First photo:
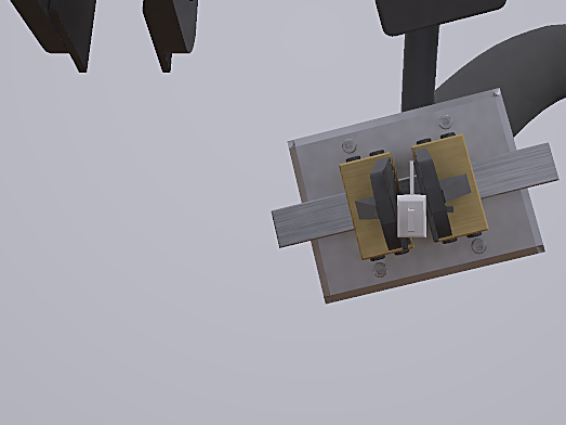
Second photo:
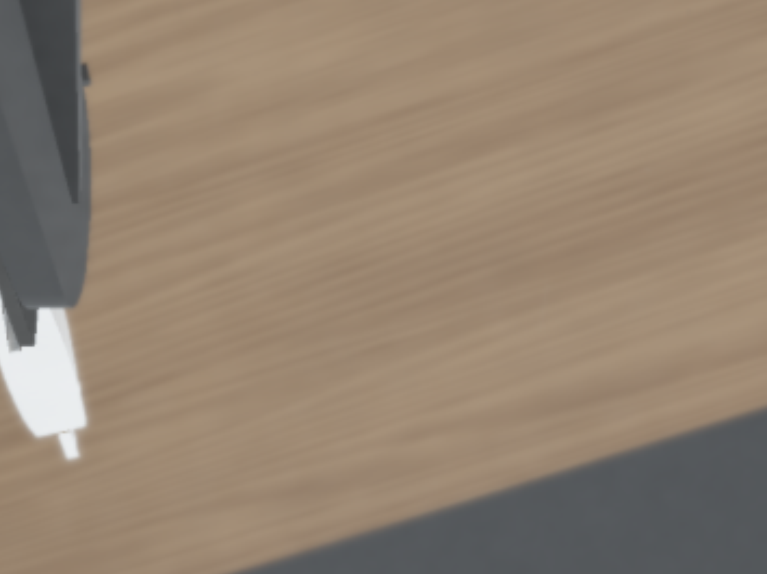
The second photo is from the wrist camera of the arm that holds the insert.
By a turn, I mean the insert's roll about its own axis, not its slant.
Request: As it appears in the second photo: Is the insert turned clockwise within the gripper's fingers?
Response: no
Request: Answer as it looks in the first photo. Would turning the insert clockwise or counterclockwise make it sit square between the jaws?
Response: counterclockwise
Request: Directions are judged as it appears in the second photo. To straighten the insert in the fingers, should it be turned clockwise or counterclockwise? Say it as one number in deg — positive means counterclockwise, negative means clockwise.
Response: -13.6
